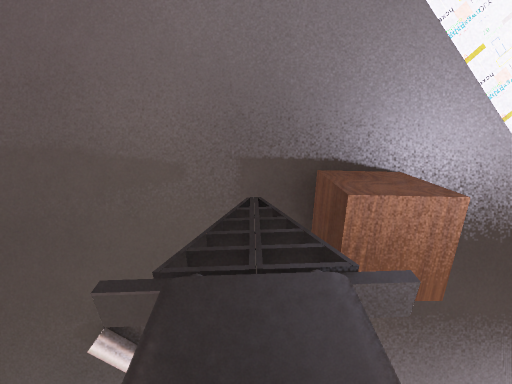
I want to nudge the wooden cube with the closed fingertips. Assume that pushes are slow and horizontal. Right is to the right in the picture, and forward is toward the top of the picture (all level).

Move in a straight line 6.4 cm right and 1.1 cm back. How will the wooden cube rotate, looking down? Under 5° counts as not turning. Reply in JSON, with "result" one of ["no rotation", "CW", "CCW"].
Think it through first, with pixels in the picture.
The push goes from (254, 204) to (370, 223).
In the picture, it goes mostly right.
The center of mass is at (372, 227). Projected to the push's height, it's at (389, 243).
The push's line passes above the center of mass.
Pushing right, above the center of mass, turns it clockwise.
Answer: {"result": "CW"}

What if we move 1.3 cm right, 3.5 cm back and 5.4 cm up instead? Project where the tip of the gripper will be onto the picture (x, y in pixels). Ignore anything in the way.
(290, 343)

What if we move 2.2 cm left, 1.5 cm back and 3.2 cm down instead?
(221, 210)

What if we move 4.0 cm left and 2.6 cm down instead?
(190, 191)

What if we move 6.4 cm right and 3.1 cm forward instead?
(381, 145)

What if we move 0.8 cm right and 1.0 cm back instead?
(268, 221)
